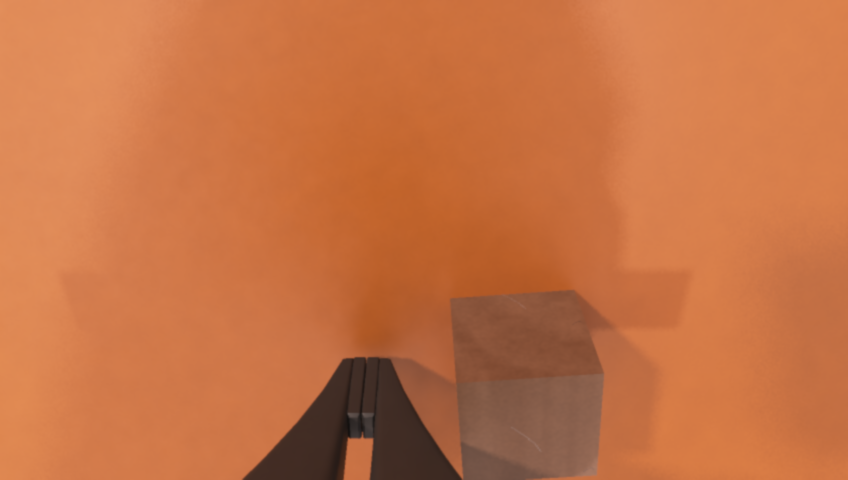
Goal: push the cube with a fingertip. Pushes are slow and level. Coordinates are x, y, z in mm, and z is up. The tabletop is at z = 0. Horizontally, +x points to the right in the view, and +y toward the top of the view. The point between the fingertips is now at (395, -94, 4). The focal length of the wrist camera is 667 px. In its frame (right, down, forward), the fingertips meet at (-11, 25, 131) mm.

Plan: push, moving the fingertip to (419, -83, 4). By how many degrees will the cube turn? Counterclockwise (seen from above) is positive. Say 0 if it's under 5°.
-28

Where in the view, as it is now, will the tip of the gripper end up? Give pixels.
(492, 322)

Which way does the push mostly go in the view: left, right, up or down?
right

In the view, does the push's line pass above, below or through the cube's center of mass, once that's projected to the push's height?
Above it

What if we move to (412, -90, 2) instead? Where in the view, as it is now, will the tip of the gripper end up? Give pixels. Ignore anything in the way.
(453, 342)

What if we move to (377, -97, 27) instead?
(248, 470)
